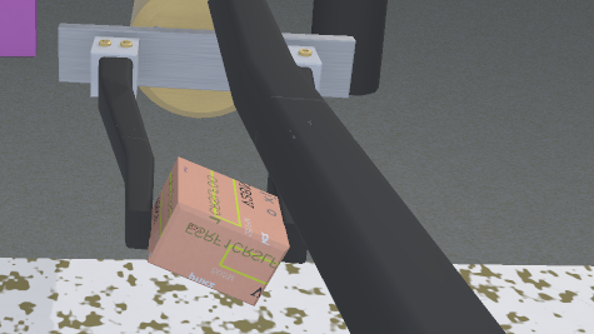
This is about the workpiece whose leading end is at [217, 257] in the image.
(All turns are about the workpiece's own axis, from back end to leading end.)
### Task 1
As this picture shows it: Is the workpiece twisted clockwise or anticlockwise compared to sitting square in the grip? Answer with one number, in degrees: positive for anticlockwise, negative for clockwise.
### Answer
-21
